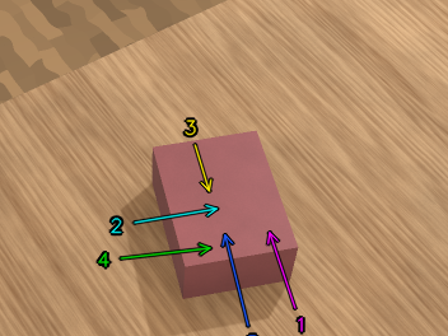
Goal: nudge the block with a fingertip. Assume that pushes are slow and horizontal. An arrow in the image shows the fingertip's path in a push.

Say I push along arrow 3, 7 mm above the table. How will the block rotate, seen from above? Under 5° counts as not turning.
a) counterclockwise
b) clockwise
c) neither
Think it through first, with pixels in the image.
The push goes from [195, 144] to [209, 190].
In the image, it goes mostly down.
The center of mass is at [220, 213]. Projected to the push's height, it's at [219, 222].
The push's line passes through the center of mass.
Pushing down, through the center of mass, slides it with almost no turn.
Answer: c
